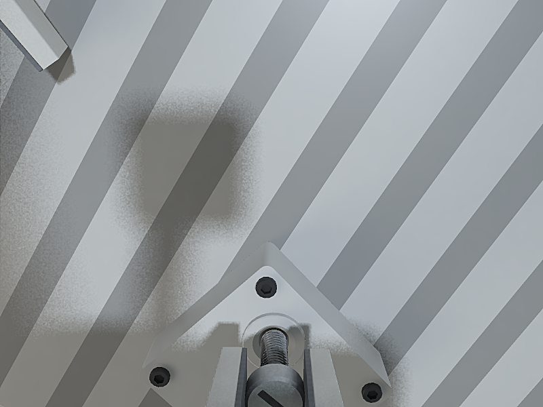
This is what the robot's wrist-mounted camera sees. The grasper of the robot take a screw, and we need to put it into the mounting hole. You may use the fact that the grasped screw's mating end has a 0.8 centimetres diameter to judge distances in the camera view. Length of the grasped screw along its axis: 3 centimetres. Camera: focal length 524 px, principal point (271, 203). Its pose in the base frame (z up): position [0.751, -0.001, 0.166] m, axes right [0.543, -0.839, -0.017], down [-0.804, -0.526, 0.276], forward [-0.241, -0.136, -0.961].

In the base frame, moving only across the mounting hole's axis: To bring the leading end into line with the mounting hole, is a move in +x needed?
No
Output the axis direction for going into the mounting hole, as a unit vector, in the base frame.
[0.00, 0.00, -1.00]
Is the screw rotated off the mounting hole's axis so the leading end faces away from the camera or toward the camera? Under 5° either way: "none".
none
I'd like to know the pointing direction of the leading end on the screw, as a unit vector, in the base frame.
[-0.01, 0.02, -1.00]
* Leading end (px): (273, 340)
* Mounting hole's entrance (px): (273, 344)
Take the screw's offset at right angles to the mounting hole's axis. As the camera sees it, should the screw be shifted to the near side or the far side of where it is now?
the far side
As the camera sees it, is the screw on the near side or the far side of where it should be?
the near side
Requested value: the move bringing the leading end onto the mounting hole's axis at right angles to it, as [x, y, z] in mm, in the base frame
[-2.6, -1.6, 0.0]
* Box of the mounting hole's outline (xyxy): [258, 330, 289, 358]
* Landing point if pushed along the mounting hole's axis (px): (274, 335)
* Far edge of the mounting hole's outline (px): (273, 358)
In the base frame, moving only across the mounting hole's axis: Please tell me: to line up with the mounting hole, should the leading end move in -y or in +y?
-y
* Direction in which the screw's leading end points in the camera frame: [-0.01, -0.28, 0.96]
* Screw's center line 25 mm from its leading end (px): (274, 393)
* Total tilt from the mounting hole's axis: 1°
